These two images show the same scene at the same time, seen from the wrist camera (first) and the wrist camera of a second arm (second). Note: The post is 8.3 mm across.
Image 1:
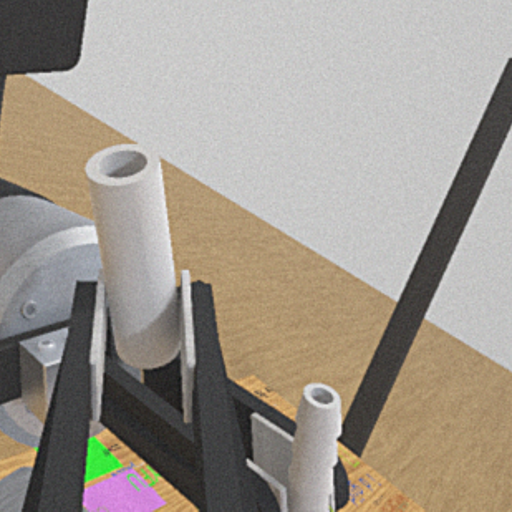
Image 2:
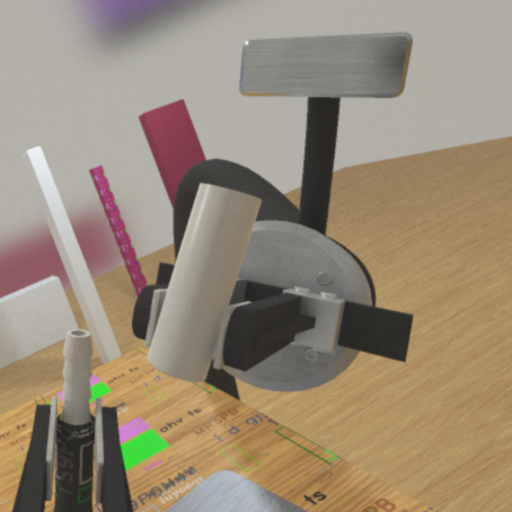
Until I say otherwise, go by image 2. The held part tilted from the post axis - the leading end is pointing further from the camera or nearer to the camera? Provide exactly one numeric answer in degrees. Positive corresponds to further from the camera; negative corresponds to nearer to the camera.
-4

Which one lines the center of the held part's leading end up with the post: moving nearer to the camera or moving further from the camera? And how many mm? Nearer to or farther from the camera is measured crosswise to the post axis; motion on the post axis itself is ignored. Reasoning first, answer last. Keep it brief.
Image 2: leading end at (175, 368), post at (78, 333)
Image 1: leading end at (149, 342), post at (321, 395)
Let g be the gap along the axis, d the offset away from image 2's camera, and s the offset to the right in image 2
s ≈ 23.9 mm
In image 2 it looks -6.8 mm out along the axis: 0.94 g + 0.34 d - 0.03 s = -6.8
In image 1 it looks -32.9 mm across the axis (right is positive): 0.72 d - 0.69 s = -32.9
Solving: g = 1.8 mm, d = -22.8 mm
So: 22.8 mm further
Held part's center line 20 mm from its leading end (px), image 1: (136, 259)
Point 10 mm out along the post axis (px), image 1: (328, 346)
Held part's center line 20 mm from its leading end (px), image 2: (202, 282)
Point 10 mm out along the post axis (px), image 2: (79, 297)
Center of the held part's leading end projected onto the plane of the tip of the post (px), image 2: (175, 375)
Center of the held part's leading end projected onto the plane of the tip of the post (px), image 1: (148, 349)

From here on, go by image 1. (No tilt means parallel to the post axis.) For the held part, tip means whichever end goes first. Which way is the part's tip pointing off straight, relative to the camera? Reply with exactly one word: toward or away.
away

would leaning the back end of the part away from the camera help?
yes
